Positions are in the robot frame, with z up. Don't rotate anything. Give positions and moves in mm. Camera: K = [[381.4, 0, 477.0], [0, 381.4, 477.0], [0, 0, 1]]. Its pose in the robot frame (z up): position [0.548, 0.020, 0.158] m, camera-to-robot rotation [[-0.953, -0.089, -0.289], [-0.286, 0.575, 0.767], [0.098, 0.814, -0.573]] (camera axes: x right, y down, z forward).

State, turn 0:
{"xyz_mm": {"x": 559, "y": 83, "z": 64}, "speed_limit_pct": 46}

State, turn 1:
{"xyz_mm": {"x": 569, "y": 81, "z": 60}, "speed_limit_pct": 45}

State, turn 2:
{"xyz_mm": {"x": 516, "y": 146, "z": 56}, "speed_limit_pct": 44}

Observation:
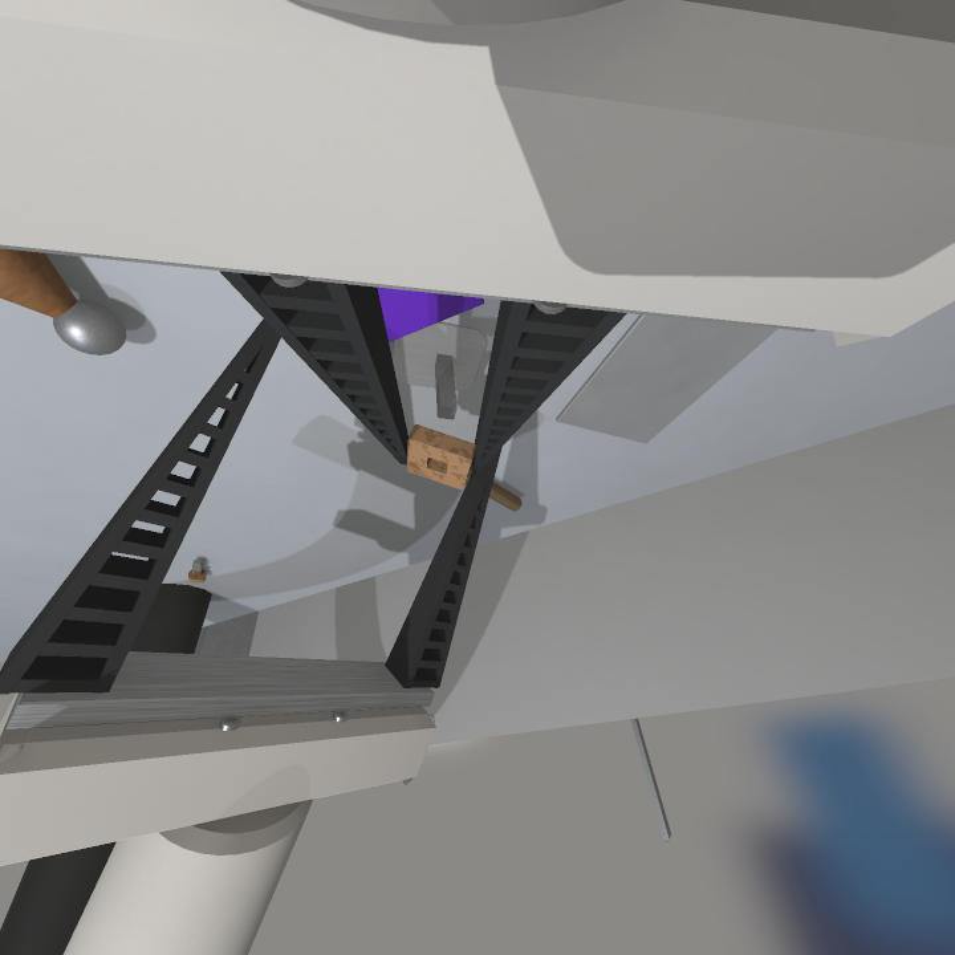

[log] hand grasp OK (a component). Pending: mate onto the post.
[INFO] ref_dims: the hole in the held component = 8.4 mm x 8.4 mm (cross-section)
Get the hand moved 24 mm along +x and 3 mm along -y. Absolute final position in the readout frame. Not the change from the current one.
{"x": 540, "y": 143, "z": 56}
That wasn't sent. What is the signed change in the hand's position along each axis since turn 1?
{"x": -53, "y": 65, "z": -4}
